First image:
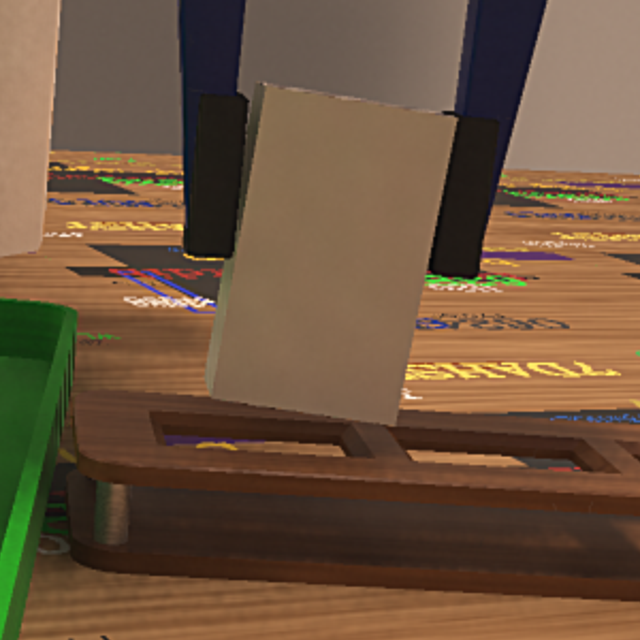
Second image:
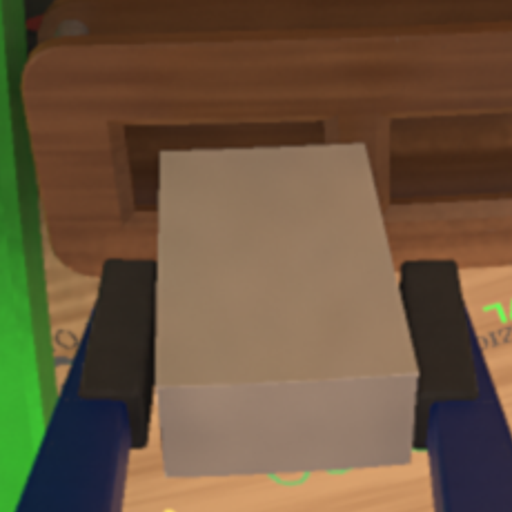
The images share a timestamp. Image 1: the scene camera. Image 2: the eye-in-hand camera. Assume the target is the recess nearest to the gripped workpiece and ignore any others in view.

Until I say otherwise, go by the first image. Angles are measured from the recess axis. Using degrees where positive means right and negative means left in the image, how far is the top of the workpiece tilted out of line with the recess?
4.2°
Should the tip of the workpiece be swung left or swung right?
It should be swung right.
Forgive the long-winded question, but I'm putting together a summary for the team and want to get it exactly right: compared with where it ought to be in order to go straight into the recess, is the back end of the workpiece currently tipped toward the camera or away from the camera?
Away
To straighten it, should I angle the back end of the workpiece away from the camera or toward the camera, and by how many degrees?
Toward the camera, 2.5 degrees
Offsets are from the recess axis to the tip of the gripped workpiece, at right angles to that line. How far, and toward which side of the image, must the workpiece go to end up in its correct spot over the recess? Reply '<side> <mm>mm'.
left 5.3mm
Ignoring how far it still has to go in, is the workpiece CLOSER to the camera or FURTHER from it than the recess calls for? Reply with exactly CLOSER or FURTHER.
FURTHER
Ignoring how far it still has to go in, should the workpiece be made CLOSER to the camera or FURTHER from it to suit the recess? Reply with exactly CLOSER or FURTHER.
CLOSER
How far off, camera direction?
1.5 mm too far from the camera.
